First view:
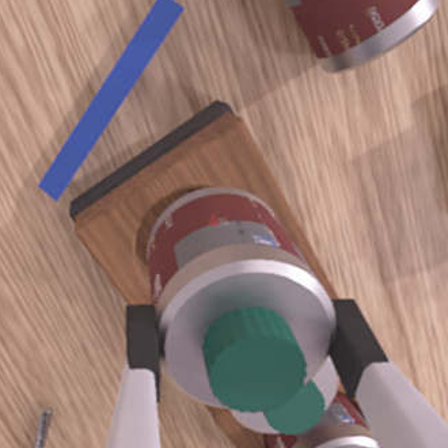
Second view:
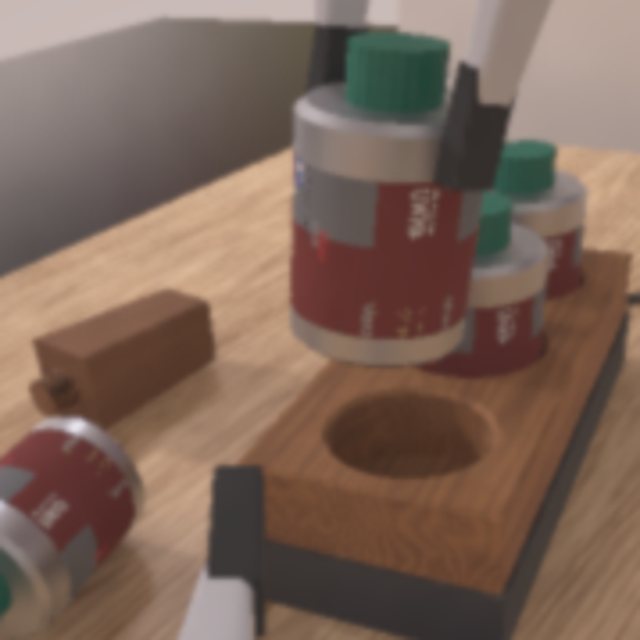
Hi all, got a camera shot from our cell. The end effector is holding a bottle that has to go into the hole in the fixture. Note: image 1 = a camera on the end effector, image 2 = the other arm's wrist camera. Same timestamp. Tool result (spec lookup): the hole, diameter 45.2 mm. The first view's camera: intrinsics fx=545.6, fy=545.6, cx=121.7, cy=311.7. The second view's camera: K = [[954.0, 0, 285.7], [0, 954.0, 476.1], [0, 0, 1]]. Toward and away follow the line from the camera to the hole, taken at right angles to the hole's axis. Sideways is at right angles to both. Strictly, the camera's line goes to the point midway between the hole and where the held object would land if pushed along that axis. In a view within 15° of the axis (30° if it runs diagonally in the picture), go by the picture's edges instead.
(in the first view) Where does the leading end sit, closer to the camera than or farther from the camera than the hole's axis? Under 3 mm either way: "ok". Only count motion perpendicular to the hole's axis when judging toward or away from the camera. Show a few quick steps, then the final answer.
The first view: leading end at [213, 249], hole at [193, 246]
The second view: leading end at [375, 331], hole at [409, 429]
Let g be the gap along the axis, d the offset away from the first view's camera, and s the offset to the right in the first view
s ≈ 5.4 mm
In the first view it looks 4.0 mm out along the axis: 0.37 g + 0.93 d - 0.03 s = 4.0
In the second view it looks 24.7 mm out along the axis: 0.85 g + 0.48 d + 0.2 s = 24.7
Solving: g = 32.6 mm, d = -8.5 mm
=> closer

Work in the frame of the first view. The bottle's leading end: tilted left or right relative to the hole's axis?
right

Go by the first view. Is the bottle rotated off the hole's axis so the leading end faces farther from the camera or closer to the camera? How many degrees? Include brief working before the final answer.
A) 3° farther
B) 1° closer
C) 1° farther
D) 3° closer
If it were straight, the bottle would be seen about 23° from end-on
It's seen about 26° from end-on
Its back end leans 26 - 23 = 3° farther from the camera, so its leading end points closer to the camera
=> D
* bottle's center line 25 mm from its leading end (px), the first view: [226, 285]
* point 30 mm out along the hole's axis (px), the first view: [209, 275]
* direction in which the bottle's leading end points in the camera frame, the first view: [0.00, -0.52, 0.86]
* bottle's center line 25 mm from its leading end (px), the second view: [383, 234]
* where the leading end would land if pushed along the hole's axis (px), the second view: [378, 442]
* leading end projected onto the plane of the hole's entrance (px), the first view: [194, 220]
